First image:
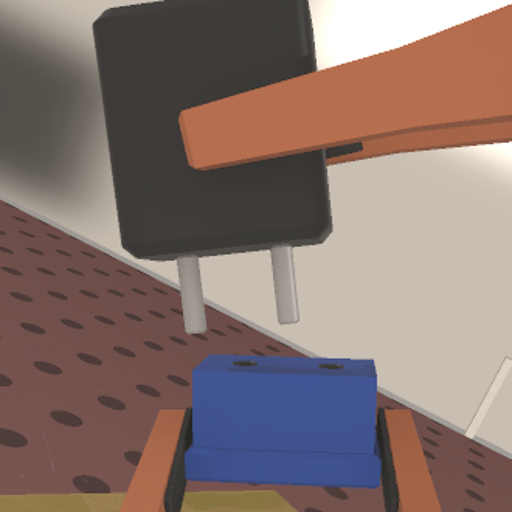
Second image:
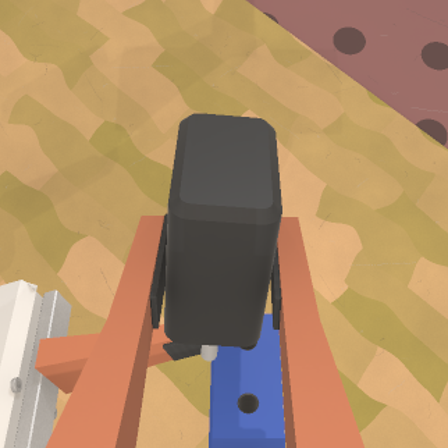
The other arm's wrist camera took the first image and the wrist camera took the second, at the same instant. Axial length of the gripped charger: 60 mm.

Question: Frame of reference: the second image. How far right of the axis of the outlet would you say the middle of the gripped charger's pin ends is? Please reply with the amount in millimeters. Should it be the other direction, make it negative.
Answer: -10.7
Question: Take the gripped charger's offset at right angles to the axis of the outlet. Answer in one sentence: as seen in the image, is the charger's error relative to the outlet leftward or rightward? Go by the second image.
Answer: Its error is leftward.
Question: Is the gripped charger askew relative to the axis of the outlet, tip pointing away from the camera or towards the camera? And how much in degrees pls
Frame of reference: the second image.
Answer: 7.5° towards
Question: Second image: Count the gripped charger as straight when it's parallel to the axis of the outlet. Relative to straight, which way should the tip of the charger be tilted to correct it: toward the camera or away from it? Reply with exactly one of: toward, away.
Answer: away
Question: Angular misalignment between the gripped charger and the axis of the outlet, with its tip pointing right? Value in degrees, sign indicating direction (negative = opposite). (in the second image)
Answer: -4.8
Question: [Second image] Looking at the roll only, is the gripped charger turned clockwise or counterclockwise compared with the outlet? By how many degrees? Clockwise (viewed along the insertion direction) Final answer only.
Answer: 0.7° clockwise
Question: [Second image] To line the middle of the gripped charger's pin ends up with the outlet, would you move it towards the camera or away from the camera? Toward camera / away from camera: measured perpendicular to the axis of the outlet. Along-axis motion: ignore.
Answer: Towards
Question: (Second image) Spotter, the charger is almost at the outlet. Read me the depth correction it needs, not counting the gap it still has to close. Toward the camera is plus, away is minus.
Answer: +8.5 mm
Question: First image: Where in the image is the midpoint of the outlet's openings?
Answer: (288, 364)
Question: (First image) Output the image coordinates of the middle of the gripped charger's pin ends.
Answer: (242, 328)
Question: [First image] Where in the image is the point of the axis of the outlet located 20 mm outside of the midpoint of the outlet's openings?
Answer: (289, 272)
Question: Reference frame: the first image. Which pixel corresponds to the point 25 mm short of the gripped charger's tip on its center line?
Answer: (228, 202)
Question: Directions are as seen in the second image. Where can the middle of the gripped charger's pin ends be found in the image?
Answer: (210, 327)
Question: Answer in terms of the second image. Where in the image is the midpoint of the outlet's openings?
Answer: (247, 371)
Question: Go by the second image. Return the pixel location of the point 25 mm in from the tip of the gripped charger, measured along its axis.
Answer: (216, 265)
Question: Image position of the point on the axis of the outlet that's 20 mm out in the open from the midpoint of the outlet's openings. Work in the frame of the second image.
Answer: (249, 334)
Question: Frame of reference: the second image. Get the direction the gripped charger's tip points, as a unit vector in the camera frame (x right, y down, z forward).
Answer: [-0.10, 0.80, 0.60]
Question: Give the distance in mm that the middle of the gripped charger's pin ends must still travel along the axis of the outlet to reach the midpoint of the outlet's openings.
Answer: 9.3 mm
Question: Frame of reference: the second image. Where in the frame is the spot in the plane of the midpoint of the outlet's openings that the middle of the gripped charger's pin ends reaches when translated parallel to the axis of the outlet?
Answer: (210, 344)
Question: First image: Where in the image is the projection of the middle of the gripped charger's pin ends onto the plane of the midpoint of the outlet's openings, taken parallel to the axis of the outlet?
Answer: (242, 373)
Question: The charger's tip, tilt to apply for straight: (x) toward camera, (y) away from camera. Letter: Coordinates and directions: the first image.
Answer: y
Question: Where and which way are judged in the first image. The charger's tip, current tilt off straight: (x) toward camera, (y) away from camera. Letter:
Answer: x
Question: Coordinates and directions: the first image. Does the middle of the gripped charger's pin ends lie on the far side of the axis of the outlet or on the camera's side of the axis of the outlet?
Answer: Camera's side
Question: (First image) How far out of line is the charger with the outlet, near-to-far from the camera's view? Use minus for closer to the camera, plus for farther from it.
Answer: -9.8 mm
